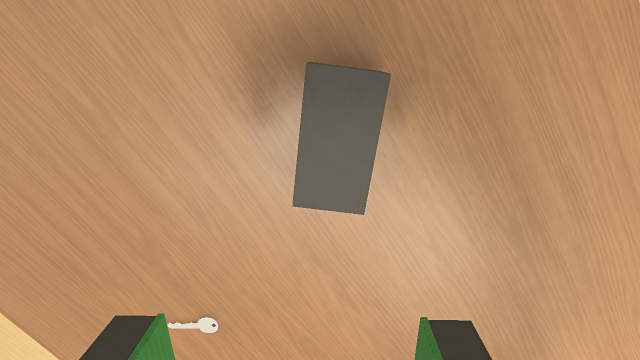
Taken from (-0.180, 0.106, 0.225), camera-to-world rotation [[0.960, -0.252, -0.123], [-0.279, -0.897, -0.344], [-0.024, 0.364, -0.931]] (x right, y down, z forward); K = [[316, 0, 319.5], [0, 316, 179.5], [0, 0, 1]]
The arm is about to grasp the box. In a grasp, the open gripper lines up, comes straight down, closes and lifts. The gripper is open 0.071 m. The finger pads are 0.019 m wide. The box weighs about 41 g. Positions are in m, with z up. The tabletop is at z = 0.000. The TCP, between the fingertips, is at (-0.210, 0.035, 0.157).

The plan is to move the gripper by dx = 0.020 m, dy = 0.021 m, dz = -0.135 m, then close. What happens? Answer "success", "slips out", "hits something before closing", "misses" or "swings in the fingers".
success

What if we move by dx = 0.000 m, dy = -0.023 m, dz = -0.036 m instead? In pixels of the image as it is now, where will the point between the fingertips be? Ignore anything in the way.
(318, 305)

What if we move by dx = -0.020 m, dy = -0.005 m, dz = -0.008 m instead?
(242, 341)
